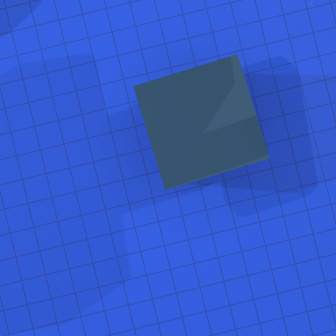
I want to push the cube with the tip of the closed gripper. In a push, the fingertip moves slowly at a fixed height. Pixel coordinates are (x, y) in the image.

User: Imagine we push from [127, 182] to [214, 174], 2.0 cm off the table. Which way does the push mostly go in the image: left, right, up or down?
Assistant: right

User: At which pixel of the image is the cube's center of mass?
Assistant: [199, 125]

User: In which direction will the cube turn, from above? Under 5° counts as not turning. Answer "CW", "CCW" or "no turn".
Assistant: CCW
